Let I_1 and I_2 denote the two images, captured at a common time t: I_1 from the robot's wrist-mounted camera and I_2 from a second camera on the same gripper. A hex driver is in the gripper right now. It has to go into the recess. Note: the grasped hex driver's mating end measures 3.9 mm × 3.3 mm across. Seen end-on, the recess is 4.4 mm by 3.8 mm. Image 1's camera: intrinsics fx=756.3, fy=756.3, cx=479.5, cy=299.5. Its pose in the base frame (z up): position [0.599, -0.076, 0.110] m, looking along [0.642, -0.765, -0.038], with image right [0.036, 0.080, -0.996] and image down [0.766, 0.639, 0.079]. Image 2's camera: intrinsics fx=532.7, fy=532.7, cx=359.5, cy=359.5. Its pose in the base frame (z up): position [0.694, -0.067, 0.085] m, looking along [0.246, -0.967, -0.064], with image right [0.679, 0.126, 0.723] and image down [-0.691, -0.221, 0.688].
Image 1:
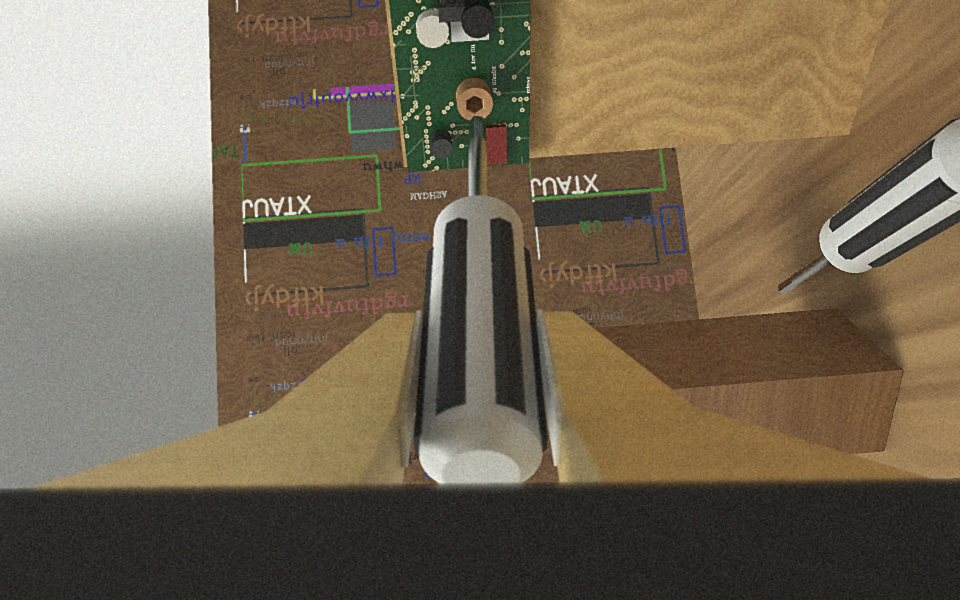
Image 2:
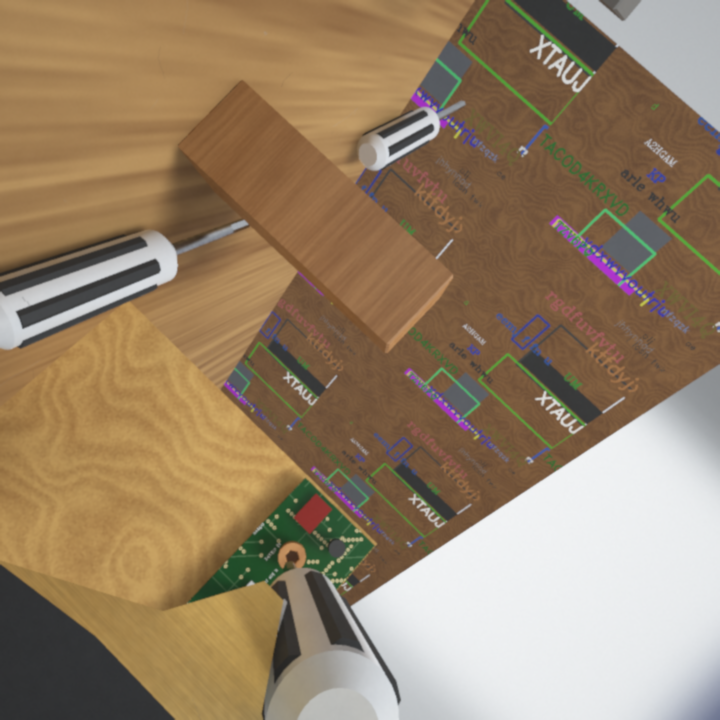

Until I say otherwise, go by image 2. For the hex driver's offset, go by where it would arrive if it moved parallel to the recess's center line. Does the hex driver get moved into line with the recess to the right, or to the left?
right

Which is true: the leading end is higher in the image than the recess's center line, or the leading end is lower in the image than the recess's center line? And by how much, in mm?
lower, 1.2 mm

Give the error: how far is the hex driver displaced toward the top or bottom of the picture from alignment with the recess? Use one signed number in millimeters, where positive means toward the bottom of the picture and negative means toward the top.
+1.2 mm

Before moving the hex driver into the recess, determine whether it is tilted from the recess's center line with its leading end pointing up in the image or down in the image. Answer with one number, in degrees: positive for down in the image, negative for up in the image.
-2.5

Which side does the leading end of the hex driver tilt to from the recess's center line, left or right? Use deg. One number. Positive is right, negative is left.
-3.4

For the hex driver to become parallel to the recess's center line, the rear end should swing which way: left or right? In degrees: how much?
left, 3.4°

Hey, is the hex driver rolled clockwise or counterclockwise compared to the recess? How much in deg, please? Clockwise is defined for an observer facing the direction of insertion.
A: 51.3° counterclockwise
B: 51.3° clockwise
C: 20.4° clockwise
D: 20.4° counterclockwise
D

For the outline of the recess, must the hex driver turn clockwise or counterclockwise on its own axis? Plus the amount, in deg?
clockwise, 20.4°
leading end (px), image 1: (477, 122)
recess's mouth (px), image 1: (475, 104)
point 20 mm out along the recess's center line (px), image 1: (482, 145)
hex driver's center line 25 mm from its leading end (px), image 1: (478, 182)
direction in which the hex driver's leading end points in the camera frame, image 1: [-0.01, -0.65, 0.76]
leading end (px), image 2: (289, 567)
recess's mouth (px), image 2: (292, 557)
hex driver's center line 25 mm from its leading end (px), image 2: (295, 588)
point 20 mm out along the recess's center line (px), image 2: (292, 567)
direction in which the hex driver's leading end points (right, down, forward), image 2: [-0.18, 0.18, 0.97]
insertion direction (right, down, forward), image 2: [-0.13, 0.22, 0.97]
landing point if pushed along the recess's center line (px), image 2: (289, 561)
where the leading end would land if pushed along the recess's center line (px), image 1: (473, 99)
